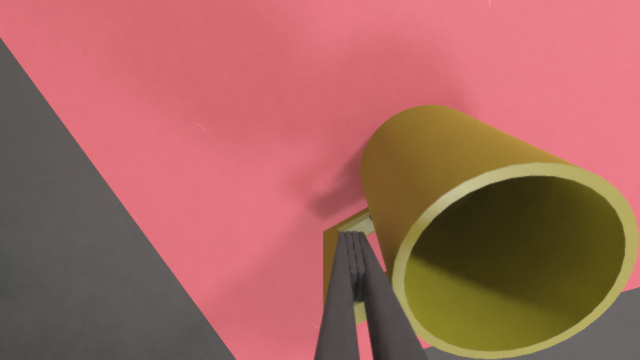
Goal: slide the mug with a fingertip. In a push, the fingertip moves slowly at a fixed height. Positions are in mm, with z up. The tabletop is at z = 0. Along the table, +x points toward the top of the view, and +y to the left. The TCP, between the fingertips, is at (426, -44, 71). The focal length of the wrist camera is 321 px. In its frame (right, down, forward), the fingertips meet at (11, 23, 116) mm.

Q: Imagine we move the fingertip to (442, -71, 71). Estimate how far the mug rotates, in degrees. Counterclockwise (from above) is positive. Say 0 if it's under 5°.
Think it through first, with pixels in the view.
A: The push goes from (350, 244) to (429, 205).
In the view, it goes mostly right.
The center of mass is at (435, 206). Projected to the push's height, it's at (463, 245).
The push's line passes above the center of mass.
Pushing right, above the center of mass, turns it clockwise.
Answer: -24
